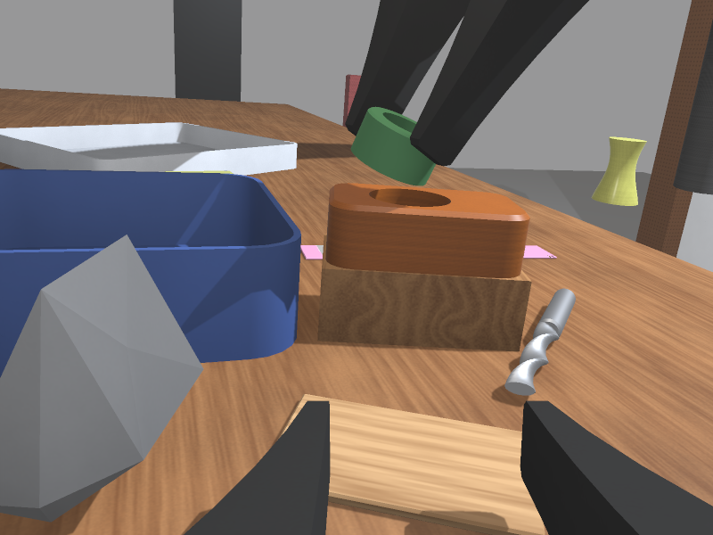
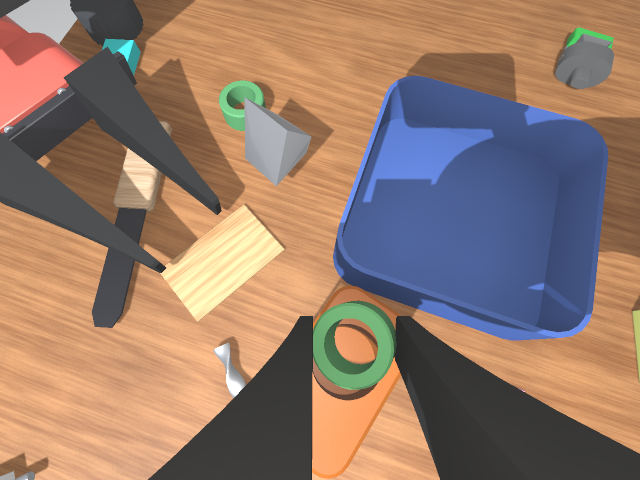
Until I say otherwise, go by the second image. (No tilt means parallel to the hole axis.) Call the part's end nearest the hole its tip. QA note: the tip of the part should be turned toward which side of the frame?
Left

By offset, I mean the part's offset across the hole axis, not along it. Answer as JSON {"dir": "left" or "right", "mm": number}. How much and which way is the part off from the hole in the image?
{"dir": "right", "mm": 3.6}

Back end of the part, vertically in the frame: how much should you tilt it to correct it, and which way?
11°, up

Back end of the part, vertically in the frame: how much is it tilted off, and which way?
11°, down

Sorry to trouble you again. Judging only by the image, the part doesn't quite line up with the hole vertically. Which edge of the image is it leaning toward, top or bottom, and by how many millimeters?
Top, 8.4 mm
